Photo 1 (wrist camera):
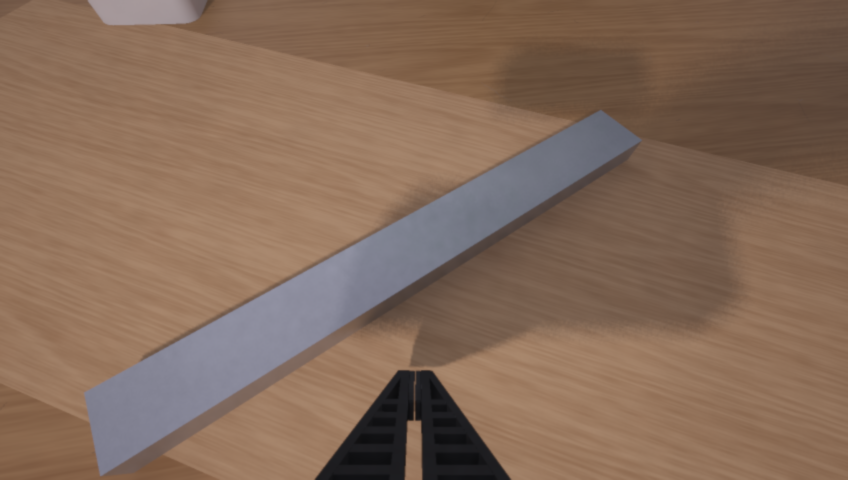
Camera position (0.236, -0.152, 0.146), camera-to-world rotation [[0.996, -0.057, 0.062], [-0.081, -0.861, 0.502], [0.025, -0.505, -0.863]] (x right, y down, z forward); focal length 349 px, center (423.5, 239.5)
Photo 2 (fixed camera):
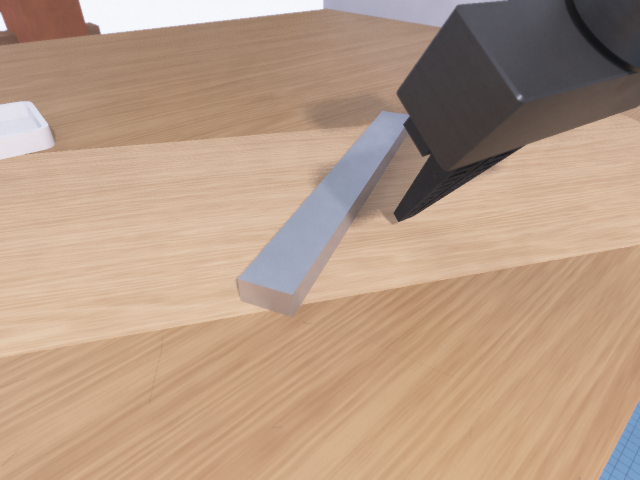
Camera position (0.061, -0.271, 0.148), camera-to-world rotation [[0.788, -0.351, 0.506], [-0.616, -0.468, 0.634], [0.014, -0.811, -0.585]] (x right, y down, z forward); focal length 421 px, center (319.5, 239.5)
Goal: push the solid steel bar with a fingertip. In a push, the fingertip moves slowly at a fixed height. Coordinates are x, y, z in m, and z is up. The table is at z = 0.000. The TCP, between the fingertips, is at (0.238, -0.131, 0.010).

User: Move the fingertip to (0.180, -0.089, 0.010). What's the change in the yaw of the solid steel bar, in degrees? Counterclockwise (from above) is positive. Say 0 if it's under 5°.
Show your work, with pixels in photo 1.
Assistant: The push goes from (415, 378) to (270, 281).
In photo 1, it goes mostly left.
The center of mass is at (425, 246).
The push's line passes below the center of mass.
Pushing left, below the center of mass, turns it clockwise.
Answer: -15
